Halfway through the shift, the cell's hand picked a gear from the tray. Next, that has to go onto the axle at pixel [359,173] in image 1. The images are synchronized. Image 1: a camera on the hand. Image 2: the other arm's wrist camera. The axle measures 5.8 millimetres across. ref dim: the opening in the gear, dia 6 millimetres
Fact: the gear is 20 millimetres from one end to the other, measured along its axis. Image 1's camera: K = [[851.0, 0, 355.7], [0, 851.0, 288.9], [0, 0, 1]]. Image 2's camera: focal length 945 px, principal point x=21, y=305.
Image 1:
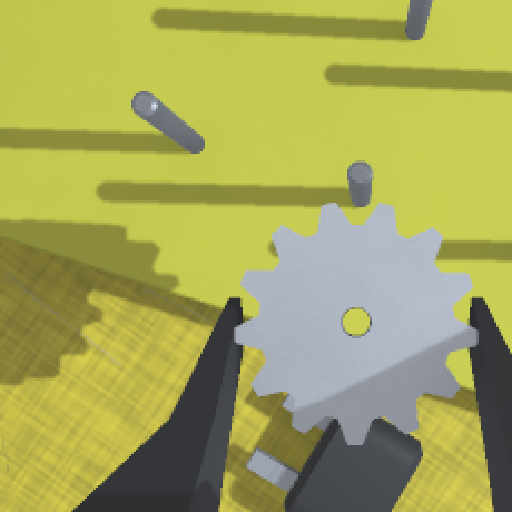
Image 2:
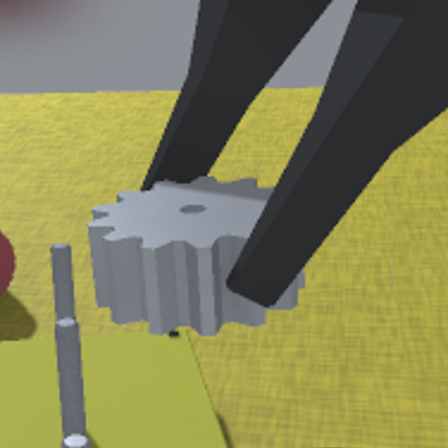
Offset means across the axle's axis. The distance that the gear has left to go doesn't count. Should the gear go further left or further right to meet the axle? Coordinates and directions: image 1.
right
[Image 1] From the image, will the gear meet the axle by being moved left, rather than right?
No
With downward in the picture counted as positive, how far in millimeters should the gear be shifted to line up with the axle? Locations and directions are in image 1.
-33.0 mm
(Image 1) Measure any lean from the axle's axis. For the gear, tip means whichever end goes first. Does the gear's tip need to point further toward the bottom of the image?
No
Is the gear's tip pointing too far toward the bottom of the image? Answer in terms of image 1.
Yes
